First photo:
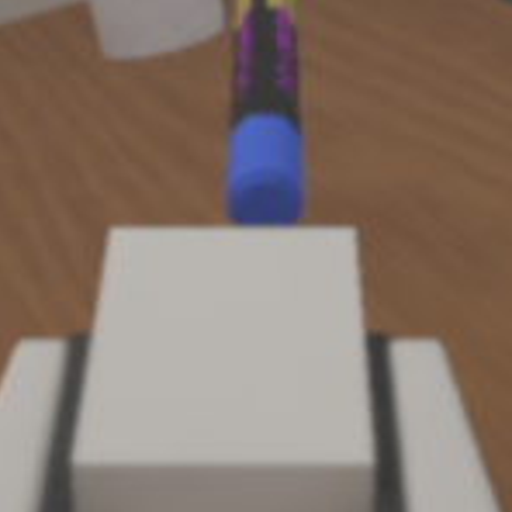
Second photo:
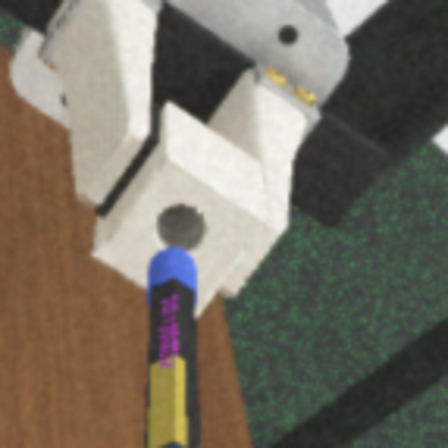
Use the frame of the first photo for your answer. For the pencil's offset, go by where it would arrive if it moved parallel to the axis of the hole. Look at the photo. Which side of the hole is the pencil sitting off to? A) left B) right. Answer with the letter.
B

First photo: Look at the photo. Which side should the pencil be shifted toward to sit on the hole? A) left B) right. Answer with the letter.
A
